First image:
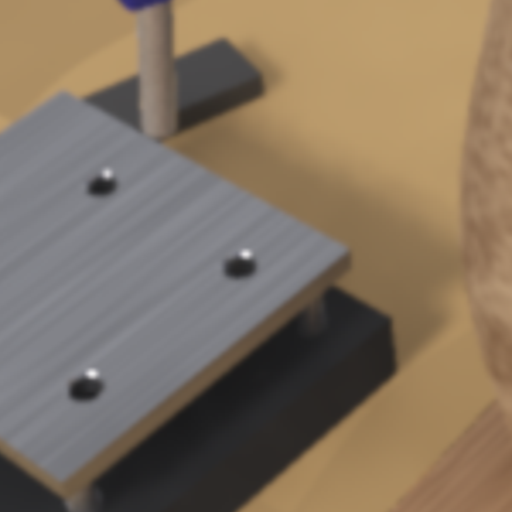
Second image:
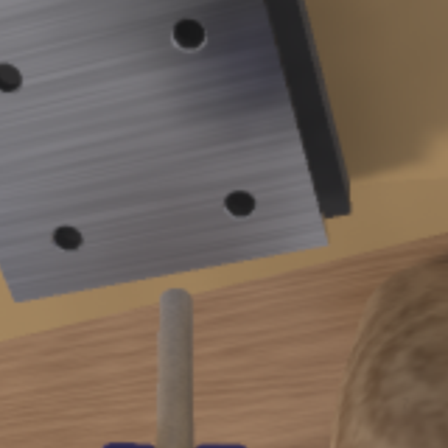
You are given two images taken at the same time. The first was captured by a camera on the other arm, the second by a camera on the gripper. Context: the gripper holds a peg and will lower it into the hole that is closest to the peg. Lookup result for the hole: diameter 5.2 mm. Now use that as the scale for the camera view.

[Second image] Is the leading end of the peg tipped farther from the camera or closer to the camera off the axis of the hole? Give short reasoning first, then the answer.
Leading end at [176, 300]
20 mm back along its center line: [175, 400]
If it were straight, that would be at [159, 387]
The difference has a component of 11.2 px farther from the camera
At about 5.86 px/mm, that's 11.2 / 5.86 = 1.9 mm
Its tail end leans asin(1.9 / 20) = 5° that way, so its leading end points closer to the camera
Final answer: Closer
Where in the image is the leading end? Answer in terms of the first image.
[159, 126]
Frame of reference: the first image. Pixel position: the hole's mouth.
[240, 265]
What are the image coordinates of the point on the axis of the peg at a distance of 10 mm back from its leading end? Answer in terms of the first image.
[156, 71]
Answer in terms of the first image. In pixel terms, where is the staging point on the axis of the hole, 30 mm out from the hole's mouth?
[209, 111]
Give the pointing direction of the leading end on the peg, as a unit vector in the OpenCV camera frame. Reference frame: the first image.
[-0.04, 0.65, 0.76]
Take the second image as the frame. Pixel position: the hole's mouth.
[240, 205]
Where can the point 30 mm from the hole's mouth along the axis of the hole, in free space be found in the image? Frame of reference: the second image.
[227, 305]
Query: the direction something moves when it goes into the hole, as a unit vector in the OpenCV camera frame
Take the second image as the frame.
[0.13, -0.47, 0.87]
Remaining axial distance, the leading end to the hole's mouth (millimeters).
30.5 mm
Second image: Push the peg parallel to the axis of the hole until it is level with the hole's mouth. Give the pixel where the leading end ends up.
[196, 199]
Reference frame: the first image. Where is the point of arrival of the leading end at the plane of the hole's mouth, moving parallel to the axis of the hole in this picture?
[193, 283]
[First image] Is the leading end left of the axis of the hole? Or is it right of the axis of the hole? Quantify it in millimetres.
7.5 mm left
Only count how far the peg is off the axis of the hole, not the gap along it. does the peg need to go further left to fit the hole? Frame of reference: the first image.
no
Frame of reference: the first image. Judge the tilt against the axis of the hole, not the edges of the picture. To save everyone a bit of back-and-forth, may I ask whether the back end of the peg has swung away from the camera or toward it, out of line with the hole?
Toward
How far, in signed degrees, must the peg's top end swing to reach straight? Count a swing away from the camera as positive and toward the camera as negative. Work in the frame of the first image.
+4°
